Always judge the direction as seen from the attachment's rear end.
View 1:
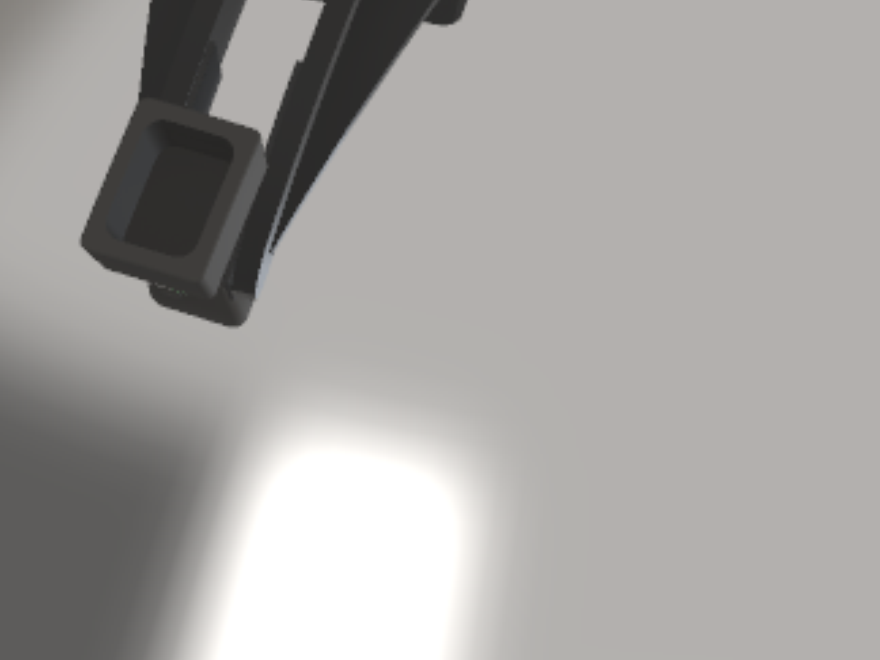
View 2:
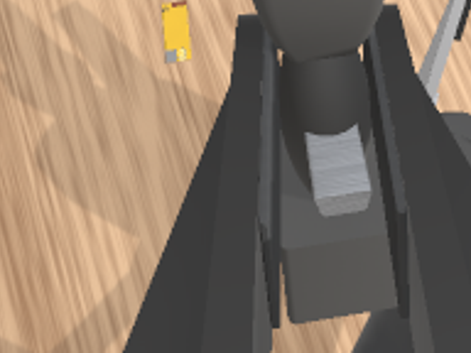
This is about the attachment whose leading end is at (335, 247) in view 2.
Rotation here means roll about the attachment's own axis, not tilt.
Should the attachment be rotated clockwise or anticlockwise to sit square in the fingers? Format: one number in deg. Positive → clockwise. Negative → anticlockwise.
5
